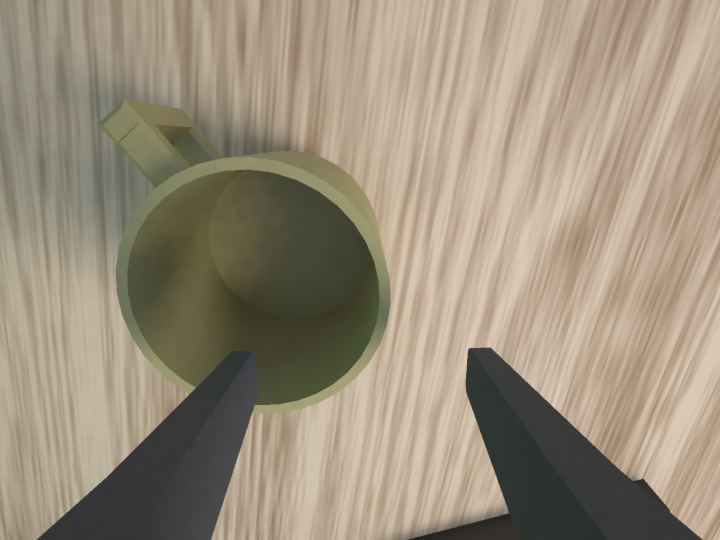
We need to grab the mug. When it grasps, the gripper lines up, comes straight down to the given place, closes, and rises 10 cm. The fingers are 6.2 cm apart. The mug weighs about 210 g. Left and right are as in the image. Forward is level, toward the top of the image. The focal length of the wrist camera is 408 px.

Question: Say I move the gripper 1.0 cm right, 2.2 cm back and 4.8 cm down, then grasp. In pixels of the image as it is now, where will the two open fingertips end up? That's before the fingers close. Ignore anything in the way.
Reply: [311, 355] and [457, 352]

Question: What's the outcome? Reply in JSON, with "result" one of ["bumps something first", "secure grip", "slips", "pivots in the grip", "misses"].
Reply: {"result": "bumps something first"}

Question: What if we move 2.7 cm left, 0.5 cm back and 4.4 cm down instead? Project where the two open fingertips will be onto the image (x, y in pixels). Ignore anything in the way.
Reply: [217, 323] and [371, 321]

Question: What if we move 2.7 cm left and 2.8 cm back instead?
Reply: [177, 447] and [374, 445]

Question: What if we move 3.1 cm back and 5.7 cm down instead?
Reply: [291, 363] and [429, 361]
